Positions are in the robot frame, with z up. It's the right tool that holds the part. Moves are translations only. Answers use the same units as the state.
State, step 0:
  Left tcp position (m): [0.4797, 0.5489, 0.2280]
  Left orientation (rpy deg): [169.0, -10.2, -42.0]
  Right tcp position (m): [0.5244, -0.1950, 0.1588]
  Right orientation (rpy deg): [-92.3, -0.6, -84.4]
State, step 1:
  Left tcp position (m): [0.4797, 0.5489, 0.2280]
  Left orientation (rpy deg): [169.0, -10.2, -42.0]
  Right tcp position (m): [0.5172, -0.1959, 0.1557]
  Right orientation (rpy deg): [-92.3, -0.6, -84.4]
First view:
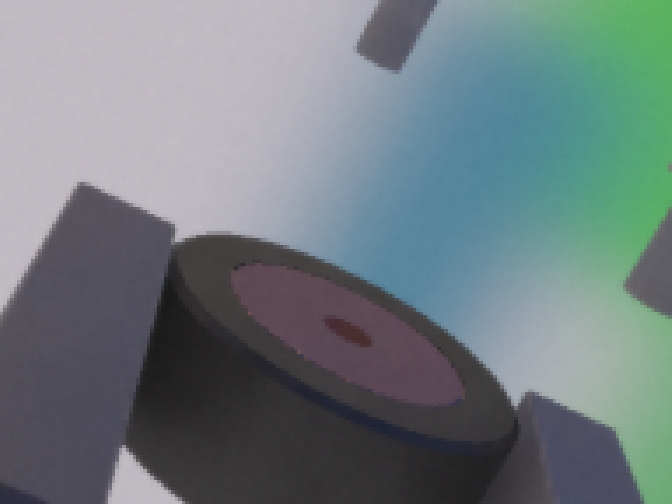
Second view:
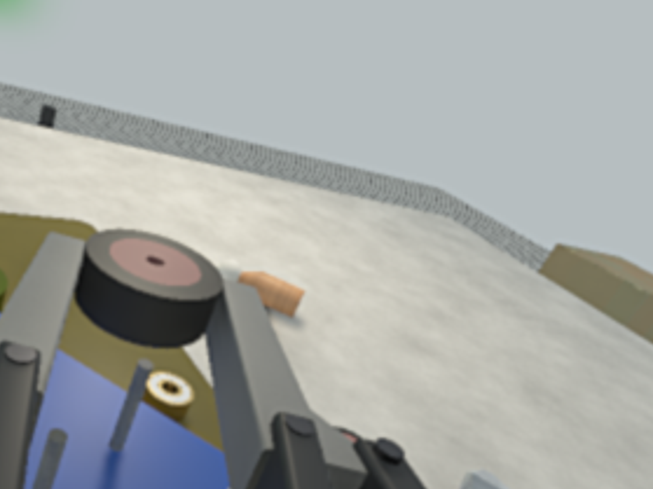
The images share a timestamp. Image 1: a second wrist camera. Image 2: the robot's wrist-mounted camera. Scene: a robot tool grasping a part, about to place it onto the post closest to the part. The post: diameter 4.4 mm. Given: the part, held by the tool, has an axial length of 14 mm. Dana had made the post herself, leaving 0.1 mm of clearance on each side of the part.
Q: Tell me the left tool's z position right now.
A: 0.2280 m
